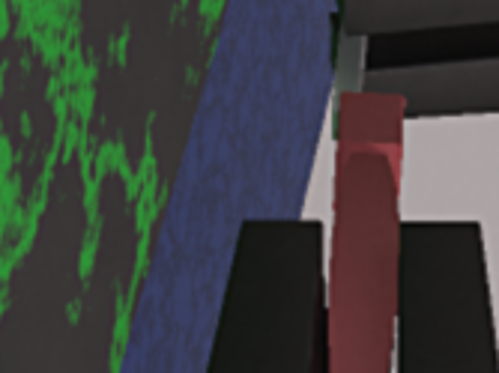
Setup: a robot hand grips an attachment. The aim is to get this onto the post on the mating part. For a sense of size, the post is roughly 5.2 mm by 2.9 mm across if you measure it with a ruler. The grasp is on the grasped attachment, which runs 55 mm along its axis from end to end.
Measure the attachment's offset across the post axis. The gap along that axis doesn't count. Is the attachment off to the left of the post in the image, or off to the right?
It's off to the right.

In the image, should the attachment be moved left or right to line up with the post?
Left

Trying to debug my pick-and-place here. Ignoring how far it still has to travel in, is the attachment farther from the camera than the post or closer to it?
Closer

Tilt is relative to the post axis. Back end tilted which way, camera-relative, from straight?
Toward the camera.

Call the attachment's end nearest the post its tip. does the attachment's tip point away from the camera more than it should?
yes
